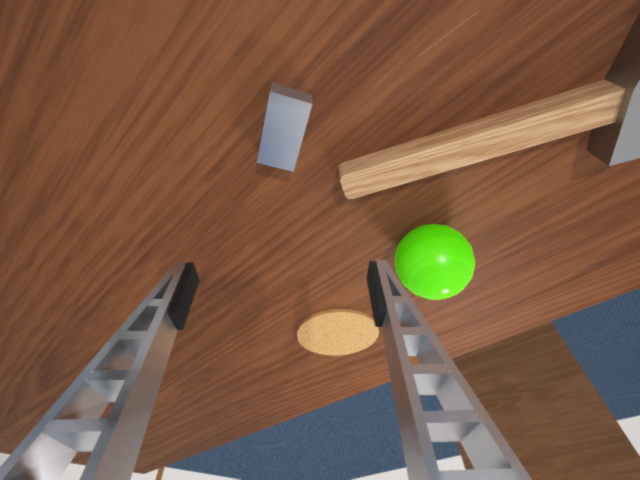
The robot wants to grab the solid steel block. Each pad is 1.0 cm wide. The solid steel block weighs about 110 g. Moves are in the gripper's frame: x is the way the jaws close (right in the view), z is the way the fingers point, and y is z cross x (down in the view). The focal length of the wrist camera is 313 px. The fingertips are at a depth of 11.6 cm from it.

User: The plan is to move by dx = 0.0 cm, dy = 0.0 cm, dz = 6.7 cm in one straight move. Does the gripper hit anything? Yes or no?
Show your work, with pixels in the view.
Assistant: Path of the gripper's tip: (283, 269) to (290, 174)
Height above the table: 10.6 cm to 3.9 cm
Nothing is in the way.
Answer: No
